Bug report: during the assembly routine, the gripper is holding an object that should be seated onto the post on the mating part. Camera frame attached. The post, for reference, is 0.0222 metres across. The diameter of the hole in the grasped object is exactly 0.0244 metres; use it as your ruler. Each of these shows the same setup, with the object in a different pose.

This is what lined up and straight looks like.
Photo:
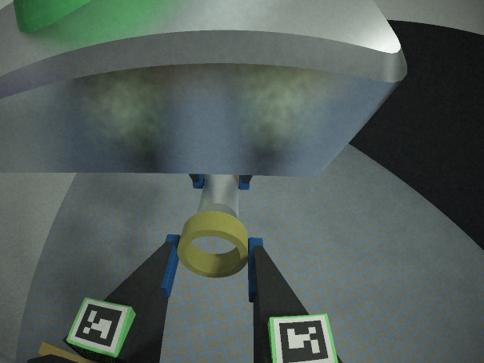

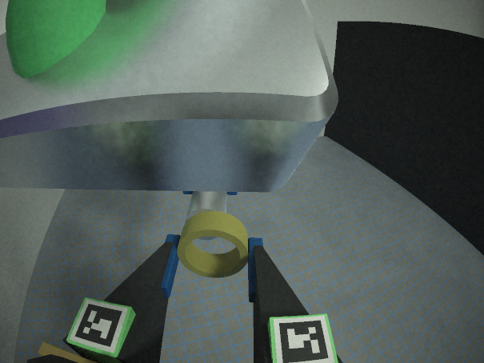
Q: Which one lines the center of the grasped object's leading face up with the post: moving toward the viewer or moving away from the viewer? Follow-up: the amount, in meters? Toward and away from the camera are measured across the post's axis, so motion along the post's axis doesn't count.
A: Away, 0.0058 m
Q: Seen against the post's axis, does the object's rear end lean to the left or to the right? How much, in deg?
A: Left, 1°
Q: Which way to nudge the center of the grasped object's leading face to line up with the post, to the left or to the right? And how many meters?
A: Left, 0.0055 m
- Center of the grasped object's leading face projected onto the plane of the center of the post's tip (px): (216, 218)

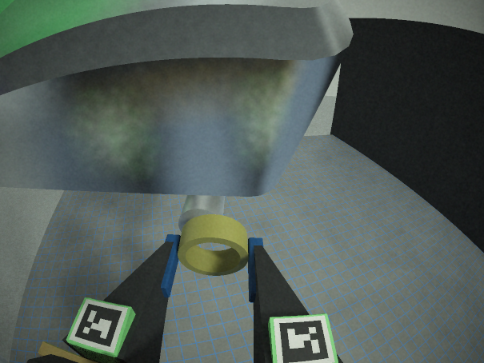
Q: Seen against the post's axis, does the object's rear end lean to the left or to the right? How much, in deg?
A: Right, 3°
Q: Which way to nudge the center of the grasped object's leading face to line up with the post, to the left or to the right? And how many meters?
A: Left, 0.0077 m
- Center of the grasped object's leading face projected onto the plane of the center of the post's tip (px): (215, 227)

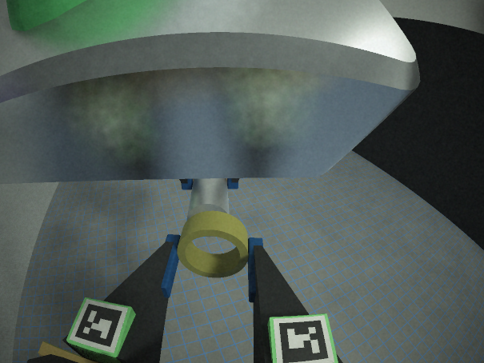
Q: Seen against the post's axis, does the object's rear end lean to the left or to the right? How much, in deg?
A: Left, 5°
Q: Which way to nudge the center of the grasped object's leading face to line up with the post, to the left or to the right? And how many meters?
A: Left, 0.0035 m
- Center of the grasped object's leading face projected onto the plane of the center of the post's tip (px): (214, 221)

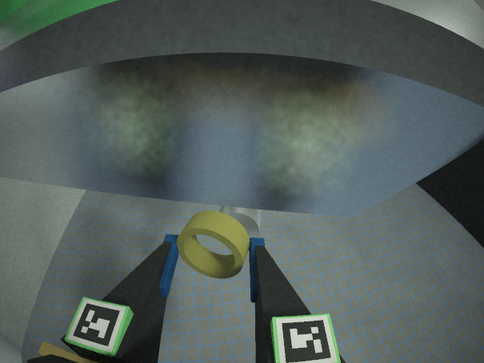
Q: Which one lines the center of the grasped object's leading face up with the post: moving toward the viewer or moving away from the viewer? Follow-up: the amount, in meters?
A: Toward, 0.0018 m
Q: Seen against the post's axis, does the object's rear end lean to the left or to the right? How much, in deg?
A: Left, 8°
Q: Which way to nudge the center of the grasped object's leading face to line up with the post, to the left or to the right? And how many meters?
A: Right, 0.0080 m
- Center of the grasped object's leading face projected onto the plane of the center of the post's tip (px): (220, 229)

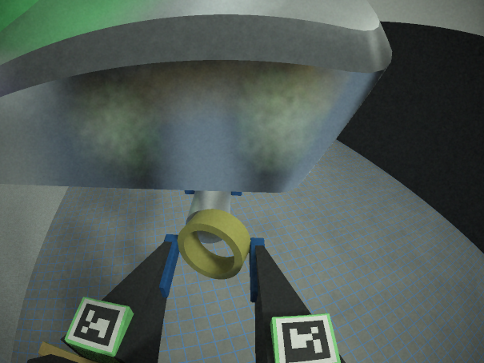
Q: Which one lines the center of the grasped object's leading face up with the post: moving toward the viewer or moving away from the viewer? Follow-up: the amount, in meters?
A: Away, 0.0014 m
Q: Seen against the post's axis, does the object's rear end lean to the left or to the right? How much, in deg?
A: Left, 19°
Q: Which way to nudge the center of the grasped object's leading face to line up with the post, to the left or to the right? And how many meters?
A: Left, 0.0067 m
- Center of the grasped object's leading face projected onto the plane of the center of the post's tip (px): (220, 227)

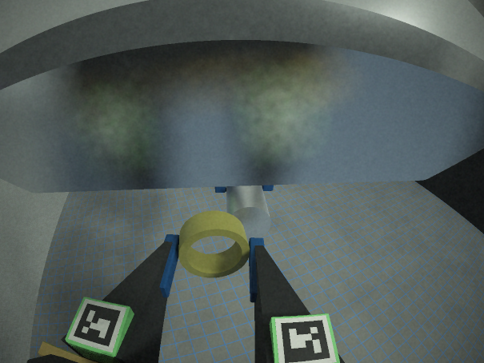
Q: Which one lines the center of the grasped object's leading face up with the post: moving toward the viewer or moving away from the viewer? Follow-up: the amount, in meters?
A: Toward, 0.0006 m
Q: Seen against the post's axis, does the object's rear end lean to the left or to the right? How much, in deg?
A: Right, 6°
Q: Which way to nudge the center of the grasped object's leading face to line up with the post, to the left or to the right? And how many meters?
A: Right, 0.0182 m
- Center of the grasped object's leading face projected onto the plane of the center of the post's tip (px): (212, 227)

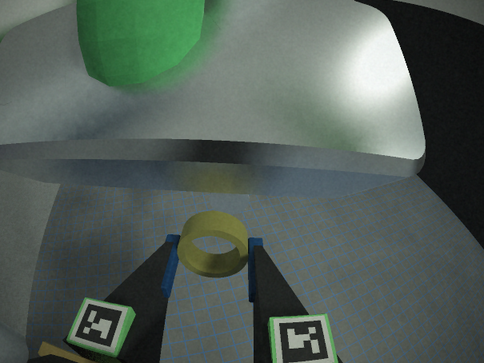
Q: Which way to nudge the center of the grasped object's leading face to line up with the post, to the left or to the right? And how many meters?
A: Right, 0.0058 m
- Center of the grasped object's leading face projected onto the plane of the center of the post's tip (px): (218, 200)
